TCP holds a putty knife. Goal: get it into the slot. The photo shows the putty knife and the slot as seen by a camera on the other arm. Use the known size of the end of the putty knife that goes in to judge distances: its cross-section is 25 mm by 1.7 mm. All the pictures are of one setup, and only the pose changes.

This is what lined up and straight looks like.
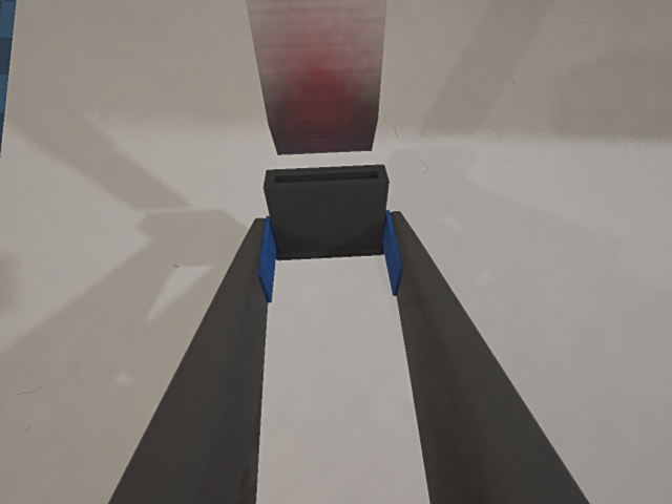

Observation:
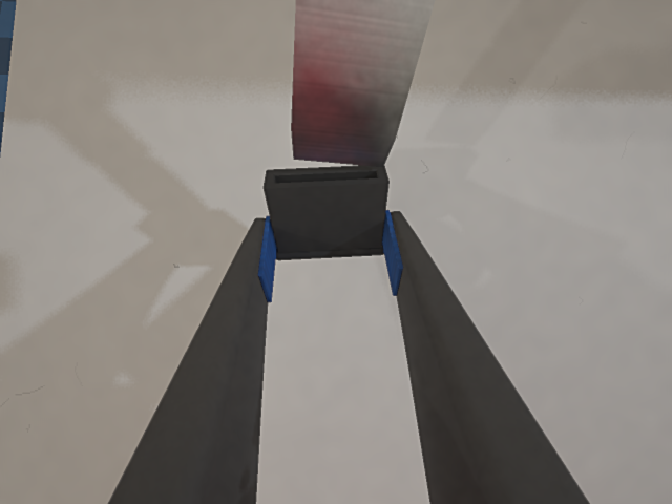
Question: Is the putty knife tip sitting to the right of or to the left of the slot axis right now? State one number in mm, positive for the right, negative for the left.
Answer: +3.5
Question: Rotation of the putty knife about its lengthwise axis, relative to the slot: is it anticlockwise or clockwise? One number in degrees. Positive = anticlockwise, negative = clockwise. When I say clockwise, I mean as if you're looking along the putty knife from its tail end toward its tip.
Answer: +1.1
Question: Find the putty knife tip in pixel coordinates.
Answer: [339, 162]
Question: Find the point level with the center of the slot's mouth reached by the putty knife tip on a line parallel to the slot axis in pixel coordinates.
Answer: [339, 174]

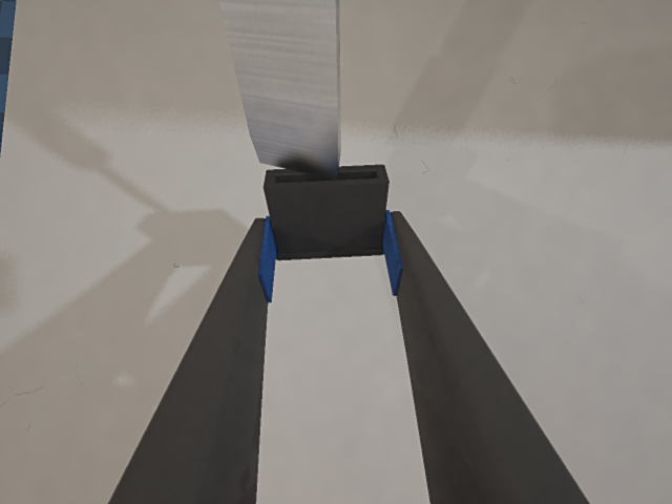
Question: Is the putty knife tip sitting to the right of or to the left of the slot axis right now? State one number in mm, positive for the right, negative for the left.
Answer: -7.5
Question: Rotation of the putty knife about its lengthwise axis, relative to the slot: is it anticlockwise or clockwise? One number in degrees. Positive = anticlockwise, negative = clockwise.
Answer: -26.5
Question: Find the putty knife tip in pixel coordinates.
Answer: [297, 170]
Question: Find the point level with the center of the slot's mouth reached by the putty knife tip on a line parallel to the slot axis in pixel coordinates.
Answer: [297, 171]

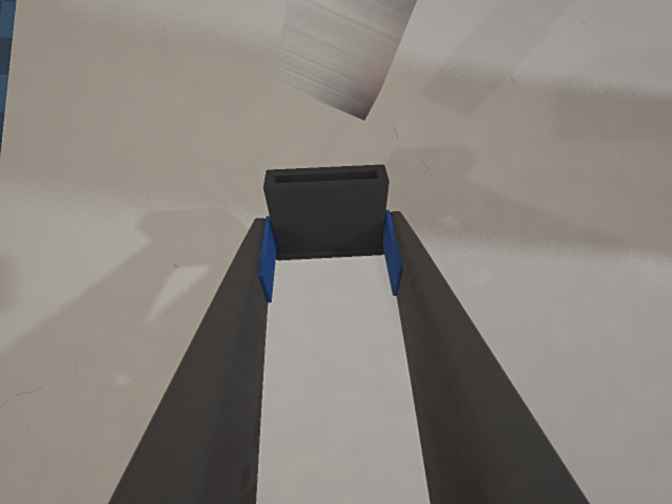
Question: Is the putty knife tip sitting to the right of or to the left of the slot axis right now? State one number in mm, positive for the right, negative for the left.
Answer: 0.0
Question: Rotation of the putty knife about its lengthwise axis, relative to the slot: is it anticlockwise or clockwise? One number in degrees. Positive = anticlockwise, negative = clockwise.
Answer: -15.1
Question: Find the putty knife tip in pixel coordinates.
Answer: [322, 102]
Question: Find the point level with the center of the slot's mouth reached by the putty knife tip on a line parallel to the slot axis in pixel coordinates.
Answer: [324, 156]

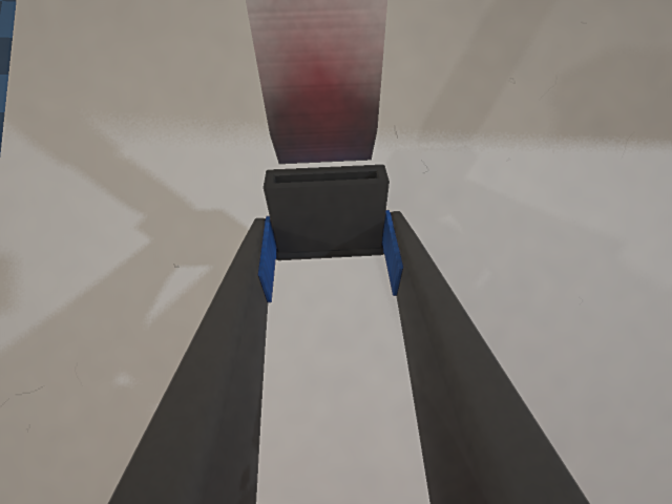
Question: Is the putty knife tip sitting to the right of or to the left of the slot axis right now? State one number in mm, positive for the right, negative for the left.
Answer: 0.0
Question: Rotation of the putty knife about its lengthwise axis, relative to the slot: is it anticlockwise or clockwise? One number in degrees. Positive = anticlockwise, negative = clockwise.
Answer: 0.0
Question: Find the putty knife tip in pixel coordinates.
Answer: [325, 161]
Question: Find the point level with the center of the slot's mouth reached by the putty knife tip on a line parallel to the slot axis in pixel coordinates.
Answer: [326, 176]

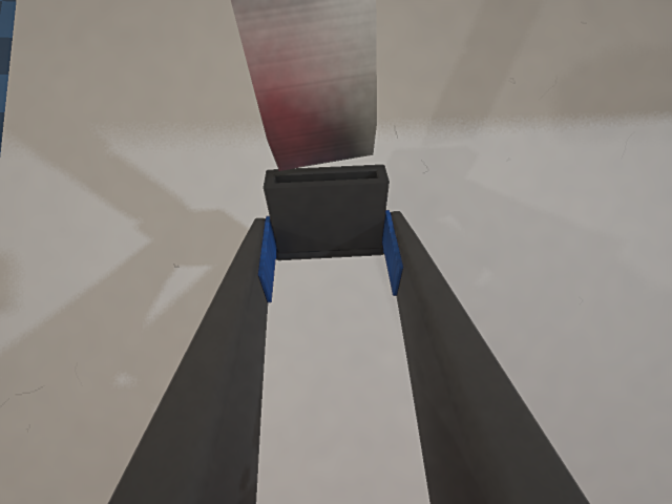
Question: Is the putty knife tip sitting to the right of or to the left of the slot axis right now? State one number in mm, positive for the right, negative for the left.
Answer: +0.2
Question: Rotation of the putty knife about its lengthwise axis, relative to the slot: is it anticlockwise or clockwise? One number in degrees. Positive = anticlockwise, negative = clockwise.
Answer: +6.4
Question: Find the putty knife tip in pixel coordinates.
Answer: [326, 162]
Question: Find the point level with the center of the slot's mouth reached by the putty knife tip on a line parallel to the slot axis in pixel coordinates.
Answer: [327, 182]

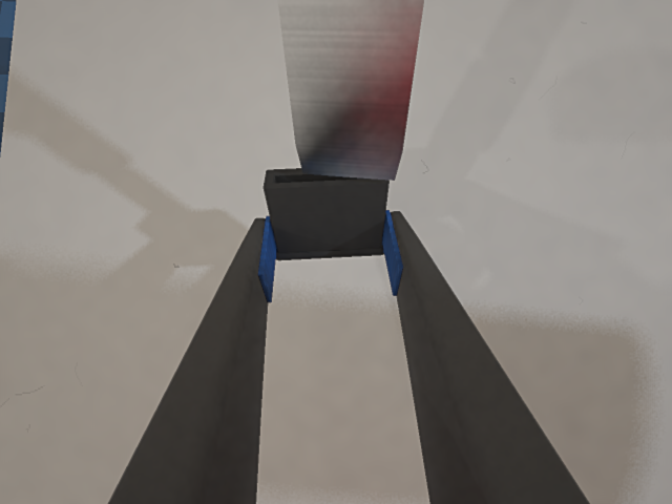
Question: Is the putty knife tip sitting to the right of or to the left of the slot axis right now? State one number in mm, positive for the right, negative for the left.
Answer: +5.7
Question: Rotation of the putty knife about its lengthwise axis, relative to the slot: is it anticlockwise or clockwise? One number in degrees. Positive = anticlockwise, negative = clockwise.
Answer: -12.3
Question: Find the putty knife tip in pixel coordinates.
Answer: [348, 176]
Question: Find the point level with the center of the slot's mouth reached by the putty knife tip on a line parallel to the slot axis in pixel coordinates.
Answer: [348, 182]
